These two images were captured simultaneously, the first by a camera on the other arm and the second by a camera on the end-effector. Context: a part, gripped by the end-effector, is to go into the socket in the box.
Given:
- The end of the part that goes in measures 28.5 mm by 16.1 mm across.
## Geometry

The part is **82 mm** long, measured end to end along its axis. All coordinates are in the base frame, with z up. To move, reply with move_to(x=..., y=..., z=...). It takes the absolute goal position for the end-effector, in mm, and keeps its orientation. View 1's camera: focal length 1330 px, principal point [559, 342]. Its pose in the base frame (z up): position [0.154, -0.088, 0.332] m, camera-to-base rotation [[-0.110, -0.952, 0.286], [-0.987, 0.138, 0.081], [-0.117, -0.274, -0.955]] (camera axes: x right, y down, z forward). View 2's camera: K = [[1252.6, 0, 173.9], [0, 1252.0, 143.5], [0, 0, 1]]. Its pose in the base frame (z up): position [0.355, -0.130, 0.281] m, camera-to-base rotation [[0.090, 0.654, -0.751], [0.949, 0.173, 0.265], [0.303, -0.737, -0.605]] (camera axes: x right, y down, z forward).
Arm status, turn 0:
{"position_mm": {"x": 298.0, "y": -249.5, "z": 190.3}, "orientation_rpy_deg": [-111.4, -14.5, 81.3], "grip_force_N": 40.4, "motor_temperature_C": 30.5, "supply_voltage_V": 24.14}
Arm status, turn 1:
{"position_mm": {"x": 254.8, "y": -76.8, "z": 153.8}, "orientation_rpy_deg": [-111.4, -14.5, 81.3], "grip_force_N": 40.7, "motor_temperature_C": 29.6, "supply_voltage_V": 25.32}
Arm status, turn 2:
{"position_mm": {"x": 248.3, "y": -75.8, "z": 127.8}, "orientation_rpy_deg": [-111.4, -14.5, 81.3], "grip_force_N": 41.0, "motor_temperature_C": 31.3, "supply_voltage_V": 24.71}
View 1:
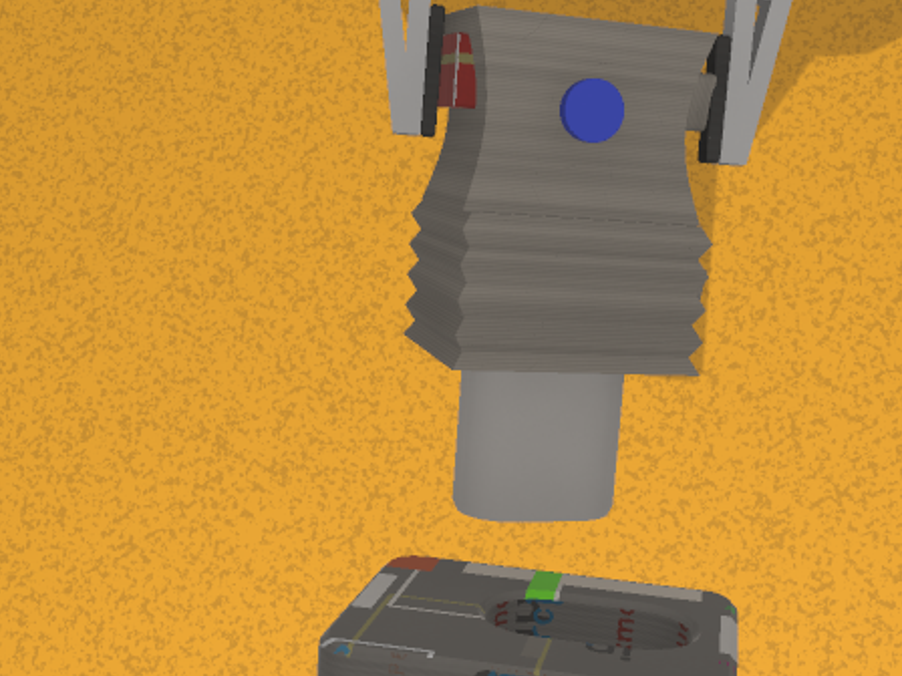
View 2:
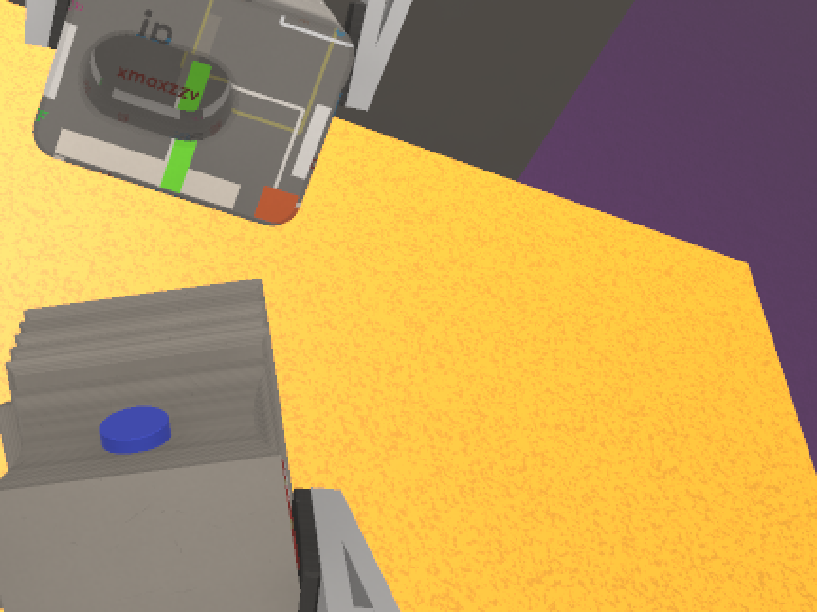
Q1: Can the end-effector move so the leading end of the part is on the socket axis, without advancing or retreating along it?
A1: move_to(x=227.0, y=-87.4, z=168.8)
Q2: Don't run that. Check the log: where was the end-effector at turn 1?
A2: {"x": 254.8, "y": -76.8, "z": 153.8}
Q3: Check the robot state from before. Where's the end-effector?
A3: {"x": 248.3, "y": -75.8, "z": 127.8}
